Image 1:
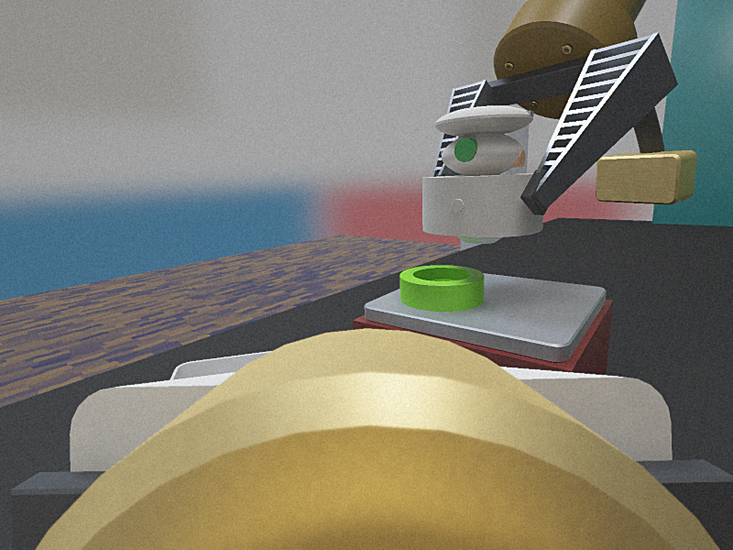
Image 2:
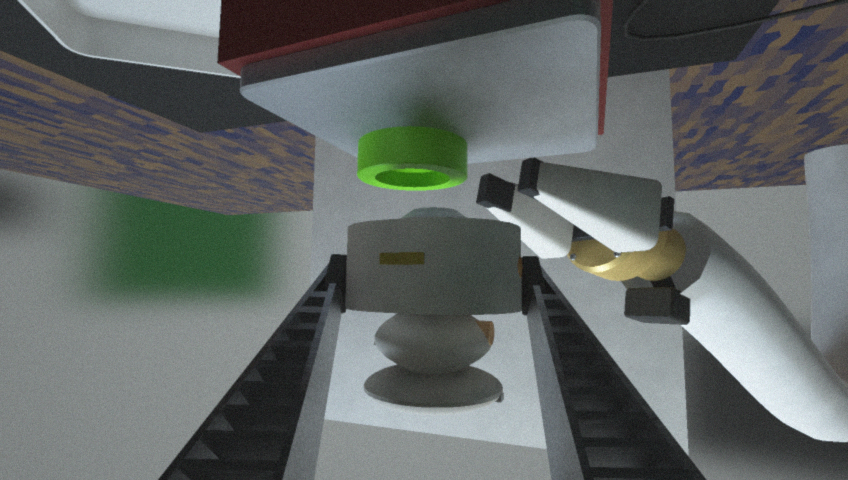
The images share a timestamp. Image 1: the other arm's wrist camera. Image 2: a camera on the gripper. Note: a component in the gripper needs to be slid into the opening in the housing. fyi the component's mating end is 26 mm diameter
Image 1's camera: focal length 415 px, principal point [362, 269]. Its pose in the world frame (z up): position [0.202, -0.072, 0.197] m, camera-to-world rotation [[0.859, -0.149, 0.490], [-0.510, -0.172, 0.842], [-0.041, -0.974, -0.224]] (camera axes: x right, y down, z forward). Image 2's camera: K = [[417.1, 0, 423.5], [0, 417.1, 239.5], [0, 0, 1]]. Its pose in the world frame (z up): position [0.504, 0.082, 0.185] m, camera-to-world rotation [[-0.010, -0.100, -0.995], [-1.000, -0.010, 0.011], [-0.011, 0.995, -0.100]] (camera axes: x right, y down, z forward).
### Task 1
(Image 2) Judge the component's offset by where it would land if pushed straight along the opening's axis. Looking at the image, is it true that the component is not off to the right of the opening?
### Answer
No
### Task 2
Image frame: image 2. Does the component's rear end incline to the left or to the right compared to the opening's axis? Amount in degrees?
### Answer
0°
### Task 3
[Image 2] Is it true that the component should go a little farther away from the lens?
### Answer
Yes
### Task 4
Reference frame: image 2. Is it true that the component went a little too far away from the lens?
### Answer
No
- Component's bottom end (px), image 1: [480, 241]
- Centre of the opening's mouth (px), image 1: [441, 274]
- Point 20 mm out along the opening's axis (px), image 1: [441, 236]
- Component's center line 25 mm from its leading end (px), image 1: [481, 192]
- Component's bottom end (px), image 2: [434, 211]
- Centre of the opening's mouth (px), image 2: [412, 178]
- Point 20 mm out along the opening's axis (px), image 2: [411, 229]
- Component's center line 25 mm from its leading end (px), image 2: [433, 283]
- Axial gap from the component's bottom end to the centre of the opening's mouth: 16.1 mm
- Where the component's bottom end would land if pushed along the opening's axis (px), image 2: [434, 165]
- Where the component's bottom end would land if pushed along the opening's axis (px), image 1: [479, 271]
